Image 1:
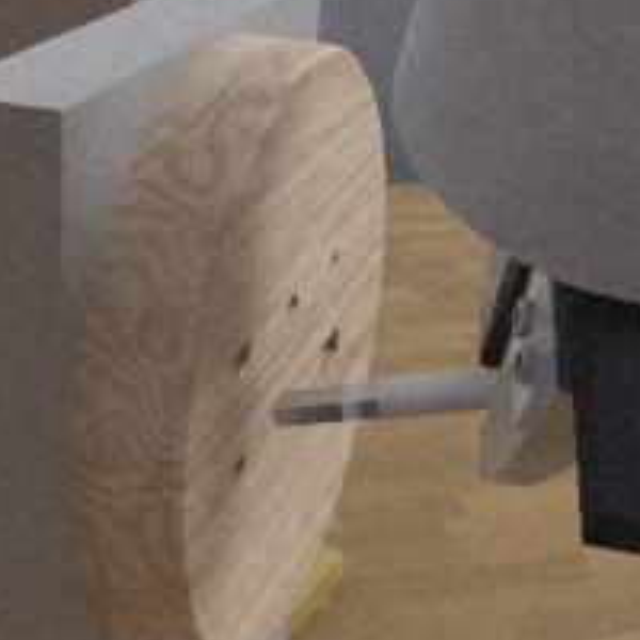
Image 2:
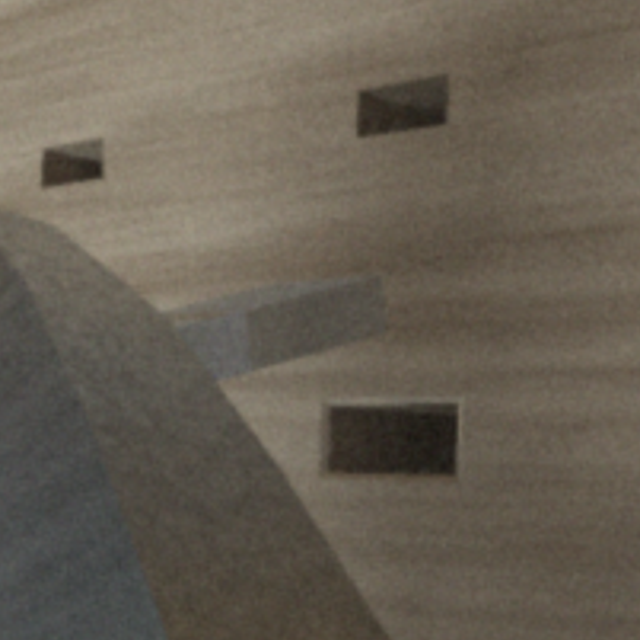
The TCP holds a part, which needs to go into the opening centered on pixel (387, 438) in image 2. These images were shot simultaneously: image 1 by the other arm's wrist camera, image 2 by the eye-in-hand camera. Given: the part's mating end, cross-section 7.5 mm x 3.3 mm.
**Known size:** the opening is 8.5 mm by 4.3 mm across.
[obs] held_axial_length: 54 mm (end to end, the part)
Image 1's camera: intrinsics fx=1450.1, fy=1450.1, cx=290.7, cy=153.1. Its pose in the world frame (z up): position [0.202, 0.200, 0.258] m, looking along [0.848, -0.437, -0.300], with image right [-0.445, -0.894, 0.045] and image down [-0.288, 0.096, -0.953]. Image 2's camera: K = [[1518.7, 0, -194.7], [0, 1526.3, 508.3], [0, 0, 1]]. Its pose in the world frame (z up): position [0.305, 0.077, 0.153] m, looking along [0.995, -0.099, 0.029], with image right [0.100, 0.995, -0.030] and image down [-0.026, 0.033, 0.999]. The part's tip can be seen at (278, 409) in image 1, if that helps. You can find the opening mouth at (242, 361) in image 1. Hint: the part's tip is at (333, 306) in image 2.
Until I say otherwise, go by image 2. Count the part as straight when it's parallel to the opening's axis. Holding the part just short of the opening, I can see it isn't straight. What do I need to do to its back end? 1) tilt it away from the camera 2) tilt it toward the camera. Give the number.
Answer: 2

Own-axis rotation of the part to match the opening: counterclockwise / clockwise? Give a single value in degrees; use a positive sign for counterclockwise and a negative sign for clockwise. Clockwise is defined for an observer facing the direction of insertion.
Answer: 0

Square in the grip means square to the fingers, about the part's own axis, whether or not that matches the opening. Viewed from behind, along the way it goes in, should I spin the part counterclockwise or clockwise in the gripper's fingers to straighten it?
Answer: counterclockwise

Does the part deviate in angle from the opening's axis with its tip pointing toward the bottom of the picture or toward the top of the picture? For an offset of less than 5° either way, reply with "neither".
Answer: up
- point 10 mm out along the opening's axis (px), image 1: (298, 372)
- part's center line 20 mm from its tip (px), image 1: (393, 398)
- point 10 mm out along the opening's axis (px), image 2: (297, 433)
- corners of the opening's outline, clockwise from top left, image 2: (327, 404), (455, 403), (452, 475), (324, 472)
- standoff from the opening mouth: 7 mm
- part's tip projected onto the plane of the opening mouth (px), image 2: (393, 316)
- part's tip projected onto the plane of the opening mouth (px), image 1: (240, 401)

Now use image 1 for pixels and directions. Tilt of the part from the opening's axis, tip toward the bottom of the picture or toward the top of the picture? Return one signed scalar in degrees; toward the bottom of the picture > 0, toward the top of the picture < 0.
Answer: +16
